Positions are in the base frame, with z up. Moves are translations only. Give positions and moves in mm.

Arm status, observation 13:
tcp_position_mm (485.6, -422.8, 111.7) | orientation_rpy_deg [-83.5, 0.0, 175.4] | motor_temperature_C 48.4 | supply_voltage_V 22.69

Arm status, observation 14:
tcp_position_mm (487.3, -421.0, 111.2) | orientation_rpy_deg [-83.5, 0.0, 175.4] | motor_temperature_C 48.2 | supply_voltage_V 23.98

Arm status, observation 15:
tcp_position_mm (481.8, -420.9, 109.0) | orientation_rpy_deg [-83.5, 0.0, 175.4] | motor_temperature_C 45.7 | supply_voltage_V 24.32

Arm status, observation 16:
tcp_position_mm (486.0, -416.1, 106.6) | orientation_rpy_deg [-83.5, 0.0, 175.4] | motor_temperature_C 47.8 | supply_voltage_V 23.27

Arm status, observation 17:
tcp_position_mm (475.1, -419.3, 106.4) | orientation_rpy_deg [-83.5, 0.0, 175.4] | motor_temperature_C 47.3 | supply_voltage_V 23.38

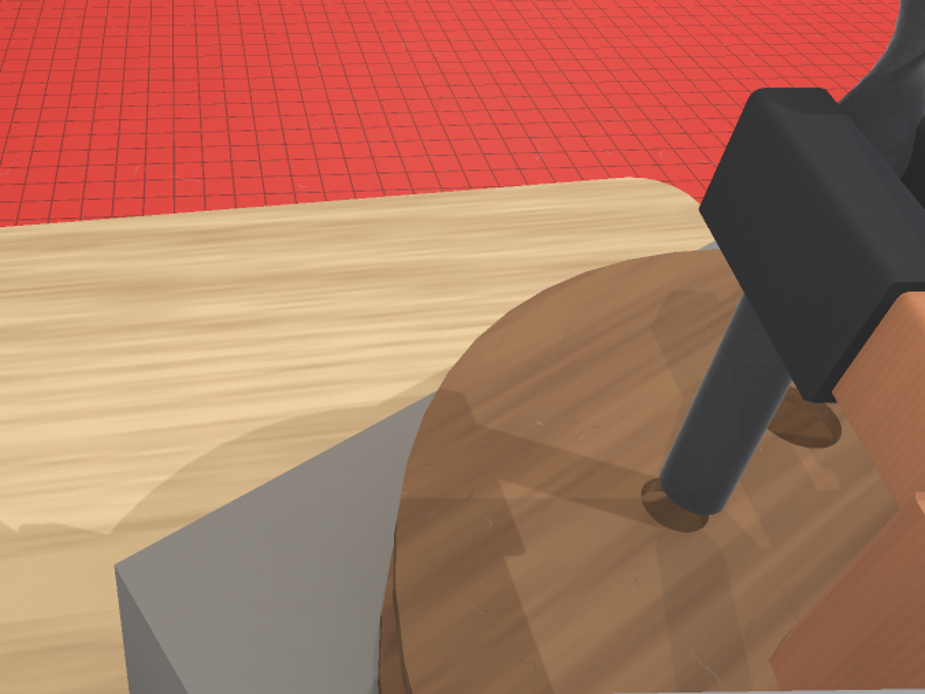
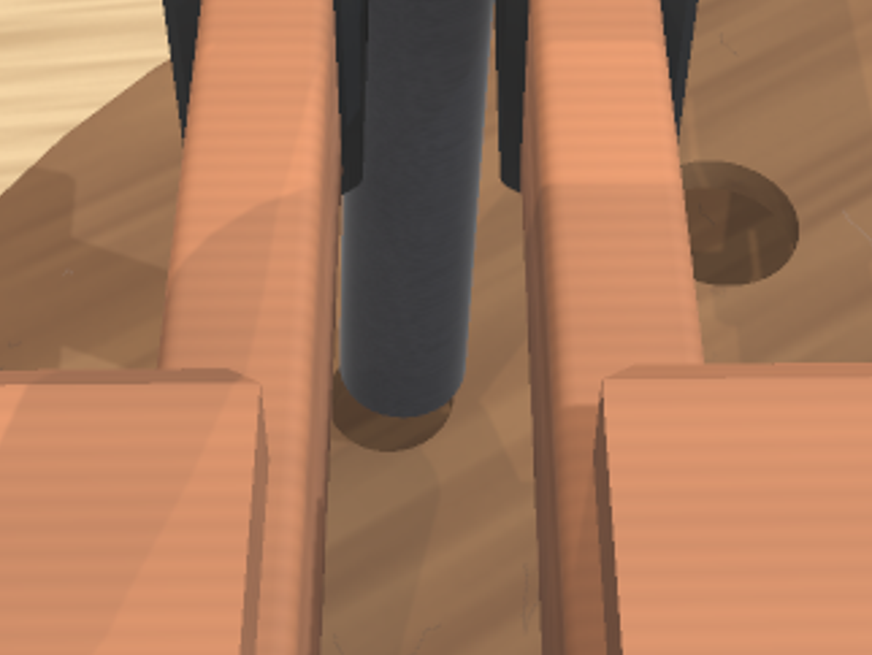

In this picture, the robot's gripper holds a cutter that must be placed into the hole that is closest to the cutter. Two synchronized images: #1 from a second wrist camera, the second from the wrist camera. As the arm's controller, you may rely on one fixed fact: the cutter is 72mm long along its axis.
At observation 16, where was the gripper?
(486.0, -416.1, 106.6)
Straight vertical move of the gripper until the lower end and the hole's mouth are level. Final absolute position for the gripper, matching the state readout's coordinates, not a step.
(475.1, -419.3, 103.2)
